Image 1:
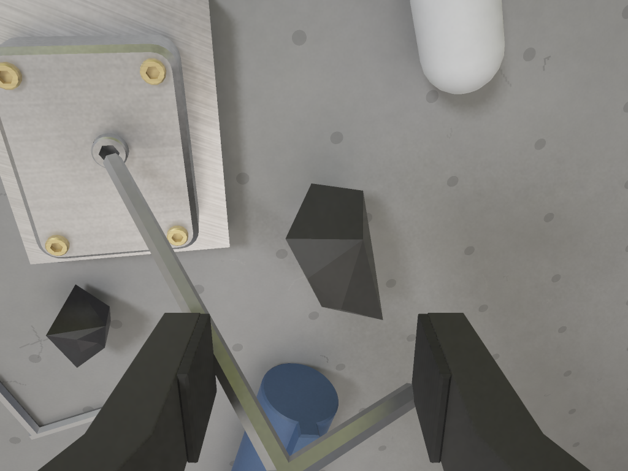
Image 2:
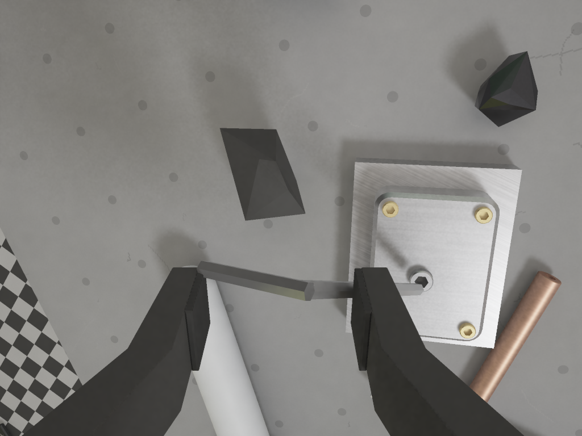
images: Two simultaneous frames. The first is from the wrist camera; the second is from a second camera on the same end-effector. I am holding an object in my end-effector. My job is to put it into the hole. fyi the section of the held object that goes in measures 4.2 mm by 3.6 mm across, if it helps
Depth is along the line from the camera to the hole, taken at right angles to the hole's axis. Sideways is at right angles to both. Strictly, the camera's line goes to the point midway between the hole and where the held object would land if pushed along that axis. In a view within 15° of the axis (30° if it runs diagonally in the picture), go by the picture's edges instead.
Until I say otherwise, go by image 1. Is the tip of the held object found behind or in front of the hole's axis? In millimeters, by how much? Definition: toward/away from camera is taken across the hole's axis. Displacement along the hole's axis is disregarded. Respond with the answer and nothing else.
in front, 1 mm

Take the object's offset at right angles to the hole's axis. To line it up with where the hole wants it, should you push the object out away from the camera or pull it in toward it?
Push out

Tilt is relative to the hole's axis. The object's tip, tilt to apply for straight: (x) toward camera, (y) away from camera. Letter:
y

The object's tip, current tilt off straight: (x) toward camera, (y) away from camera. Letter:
x

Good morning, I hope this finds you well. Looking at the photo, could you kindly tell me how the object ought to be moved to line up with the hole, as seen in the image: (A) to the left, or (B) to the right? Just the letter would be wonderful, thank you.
A

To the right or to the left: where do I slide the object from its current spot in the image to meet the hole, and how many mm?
To the left, 1 mm

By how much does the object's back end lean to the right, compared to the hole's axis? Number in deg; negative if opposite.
31
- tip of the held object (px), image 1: (111, 159)
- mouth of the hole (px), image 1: (109, 153)
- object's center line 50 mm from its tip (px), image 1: (209, 337)
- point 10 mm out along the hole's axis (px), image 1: (102, 171)
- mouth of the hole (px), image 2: (421, 282)
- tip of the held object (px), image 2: (418, 289)
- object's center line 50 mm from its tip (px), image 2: (356, 289)
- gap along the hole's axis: 5 mm
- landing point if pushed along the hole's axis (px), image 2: (417, 283)
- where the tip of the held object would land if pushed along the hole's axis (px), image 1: (115, 151)

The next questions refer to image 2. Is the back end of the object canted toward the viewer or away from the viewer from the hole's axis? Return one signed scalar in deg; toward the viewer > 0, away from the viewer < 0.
27

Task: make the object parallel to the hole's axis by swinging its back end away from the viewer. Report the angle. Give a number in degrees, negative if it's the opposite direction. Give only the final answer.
27
